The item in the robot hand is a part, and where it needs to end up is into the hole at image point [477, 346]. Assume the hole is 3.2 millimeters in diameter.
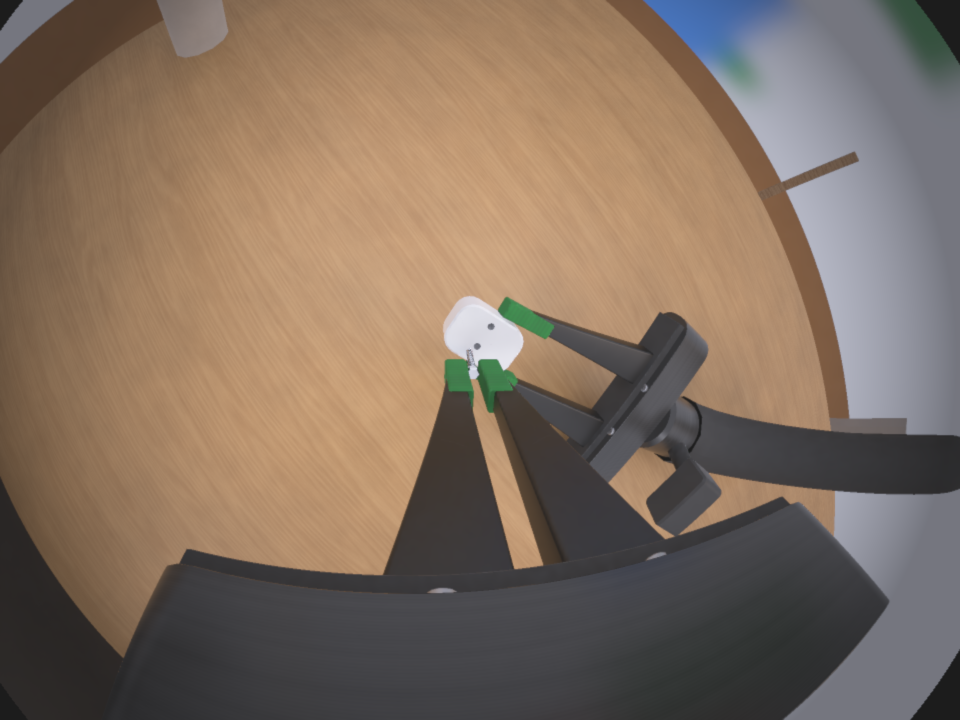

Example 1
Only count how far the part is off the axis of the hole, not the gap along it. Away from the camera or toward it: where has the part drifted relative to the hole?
Away from it

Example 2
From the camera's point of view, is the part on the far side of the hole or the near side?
The far side

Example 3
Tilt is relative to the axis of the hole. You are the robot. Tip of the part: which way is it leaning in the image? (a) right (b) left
a

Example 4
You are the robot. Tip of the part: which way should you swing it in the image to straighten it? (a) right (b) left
b

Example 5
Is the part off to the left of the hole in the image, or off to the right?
It's off to the left.

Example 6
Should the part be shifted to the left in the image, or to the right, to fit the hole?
It should be shifted to the right.
